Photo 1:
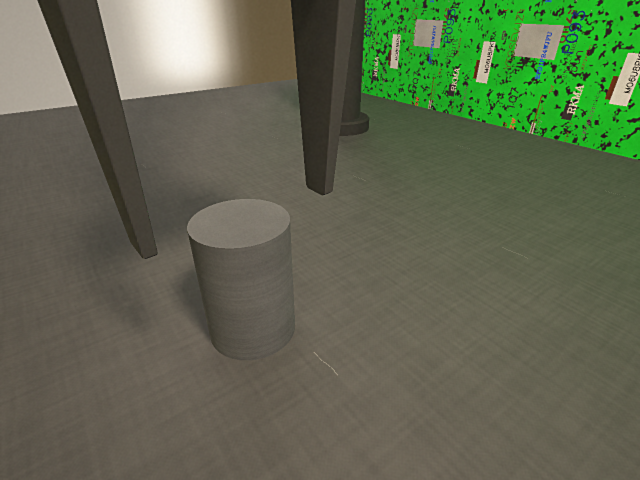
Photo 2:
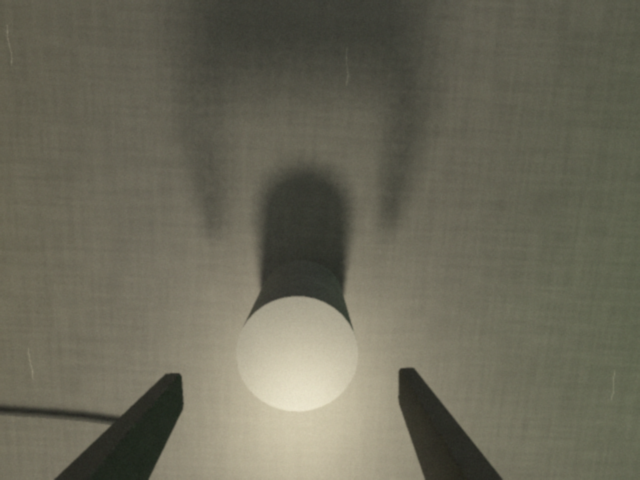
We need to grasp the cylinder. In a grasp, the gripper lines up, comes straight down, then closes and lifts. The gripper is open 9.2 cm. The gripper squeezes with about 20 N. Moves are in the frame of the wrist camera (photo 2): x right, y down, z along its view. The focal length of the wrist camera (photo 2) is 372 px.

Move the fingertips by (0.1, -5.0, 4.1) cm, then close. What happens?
It slips out as the fingers close.
